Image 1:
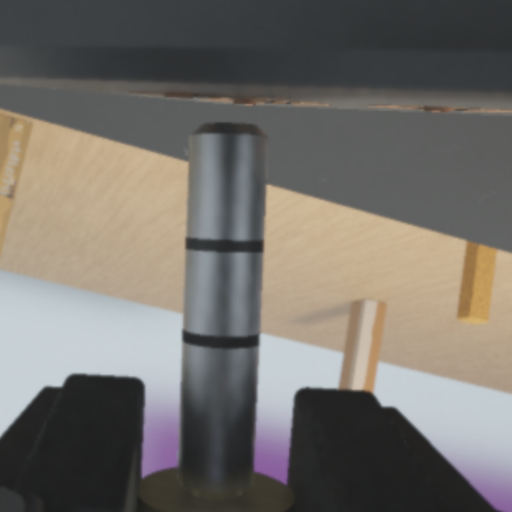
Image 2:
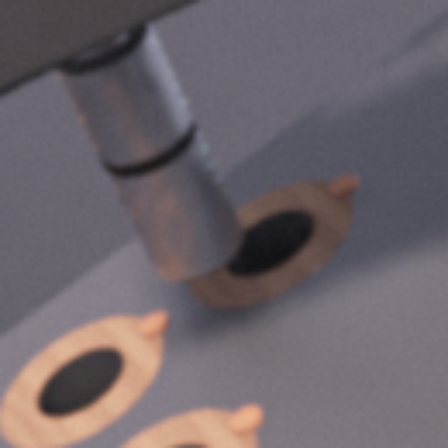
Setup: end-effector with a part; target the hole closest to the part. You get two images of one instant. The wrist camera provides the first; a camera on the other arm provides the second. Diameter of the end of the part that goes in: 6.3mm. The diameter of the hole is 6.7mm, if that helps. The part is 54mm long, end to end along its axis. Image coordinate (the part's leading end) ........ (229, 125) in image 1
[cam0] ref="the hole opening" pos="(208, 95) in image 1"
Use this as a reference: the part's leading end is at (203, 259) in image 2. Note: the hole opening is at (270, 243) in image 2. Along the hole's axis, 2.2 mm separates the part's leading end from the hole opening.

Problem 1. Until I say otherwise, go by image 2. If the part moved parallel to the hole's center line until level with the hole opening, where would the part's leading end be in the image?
(219, 284)

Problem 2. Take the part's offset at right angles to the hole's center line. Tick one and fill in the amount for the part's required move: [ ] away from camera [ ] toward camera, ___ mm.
Away from camera, 1.0 mm

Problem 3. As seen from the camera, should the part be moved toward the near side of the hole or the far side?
far

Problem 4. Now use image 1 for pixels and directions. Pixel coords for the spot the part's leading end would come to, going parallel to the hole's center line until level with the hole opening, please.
(231, 97)

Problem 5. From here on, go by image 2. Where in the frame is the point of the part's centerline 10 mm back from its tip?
(143, 132)

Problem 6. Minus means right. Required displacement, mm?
-4.3 mm

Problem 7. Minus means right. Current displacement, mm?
4.3 mm

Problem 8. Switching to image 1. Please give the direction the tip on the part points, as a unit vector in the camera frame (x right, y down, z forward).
[0.03, -1.00, -0.09]

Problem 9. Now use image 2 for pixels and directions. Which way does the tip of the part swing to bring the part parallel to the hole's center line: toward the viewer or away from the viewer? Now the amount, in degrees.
toward, 2°

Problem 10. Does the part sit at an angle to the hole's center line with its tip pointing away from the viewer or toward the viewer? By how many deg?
away, 2°

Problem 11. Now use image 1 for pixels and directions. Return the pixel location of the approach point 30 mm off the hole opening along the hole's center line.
(187, 470)
